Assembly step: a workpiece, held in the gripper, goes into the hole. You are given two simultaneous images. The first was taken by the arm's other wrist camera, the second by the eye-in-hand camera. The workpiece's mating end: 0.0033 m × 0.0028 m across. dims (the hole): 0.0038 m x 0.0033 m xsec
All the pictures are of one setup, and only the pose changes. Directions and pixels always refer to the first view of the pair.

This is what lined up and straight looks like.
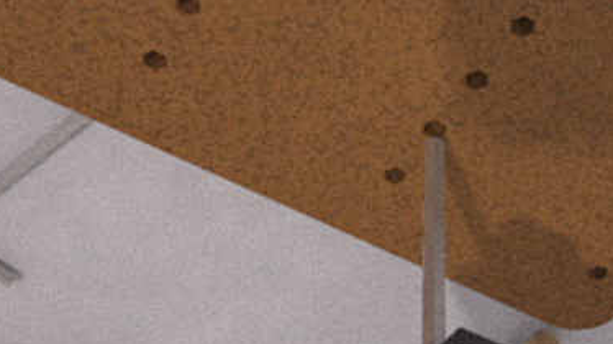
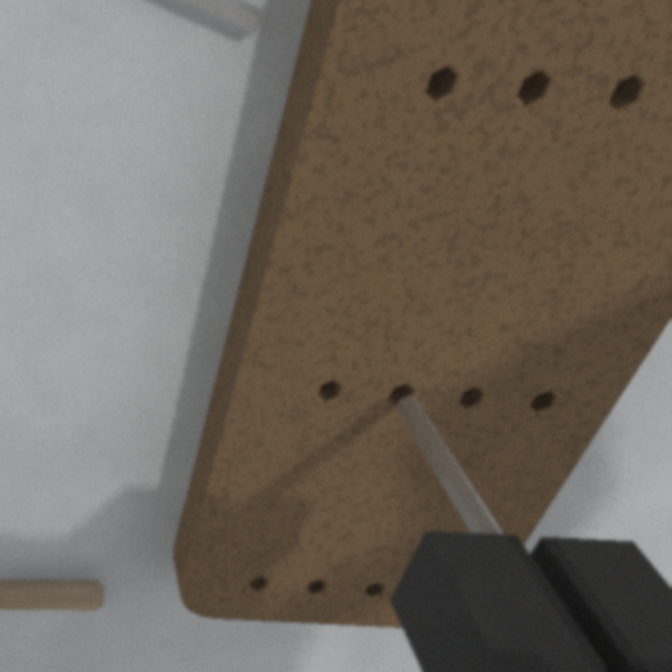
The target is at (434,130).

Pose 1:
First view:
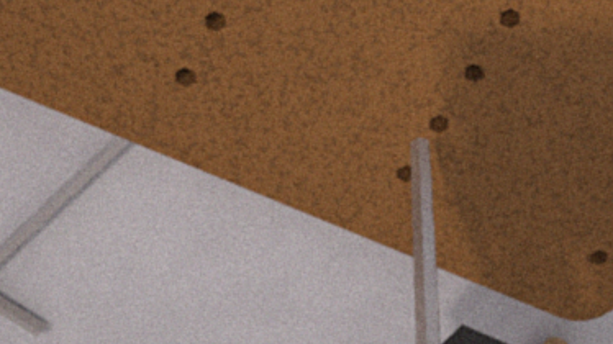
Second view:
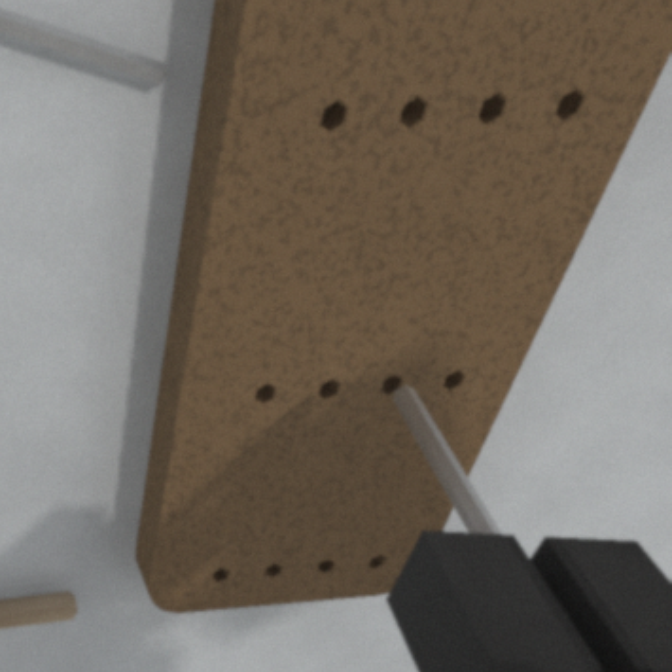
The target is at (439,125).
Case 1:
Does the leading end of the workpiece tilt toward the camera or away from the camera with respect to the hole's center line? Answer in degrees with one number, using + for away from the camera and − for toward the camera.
-8
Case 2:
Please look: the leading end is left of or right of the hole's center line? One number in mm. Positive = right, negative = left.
-3.5
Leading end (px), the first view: (420,144)

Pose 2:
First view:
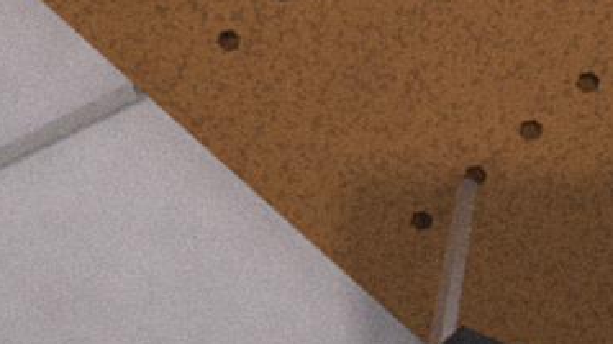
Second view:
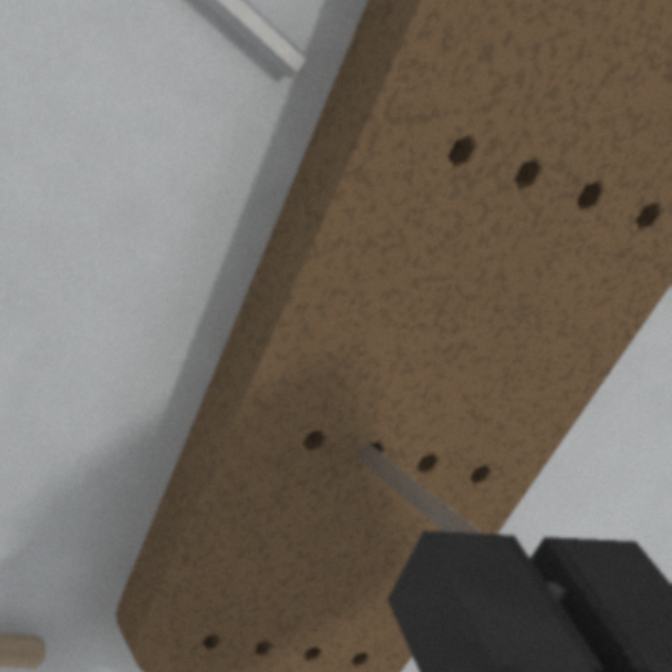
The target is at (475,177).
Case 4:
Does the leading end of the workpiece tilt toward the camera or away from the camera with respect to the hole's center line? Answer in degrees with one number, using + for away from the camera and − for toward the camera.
-3
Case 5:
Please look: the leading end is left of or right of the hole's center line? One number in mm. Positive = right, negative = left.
-1.3
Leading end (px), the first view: (467,185)

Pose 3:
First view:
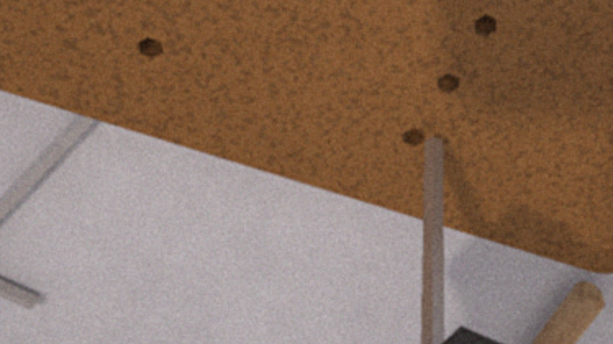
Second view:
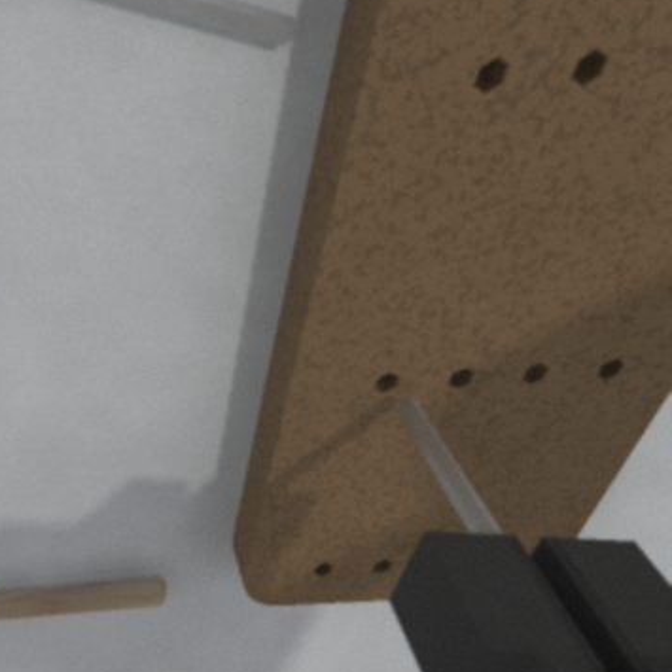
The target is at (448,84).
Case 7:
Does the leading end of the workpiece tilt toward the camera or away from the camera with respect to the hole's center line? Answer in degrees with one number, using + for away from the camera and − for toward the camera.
1
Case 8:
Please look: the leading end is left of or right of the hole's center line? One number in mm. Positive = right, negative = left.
-3.4
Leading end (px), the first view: (433,143)
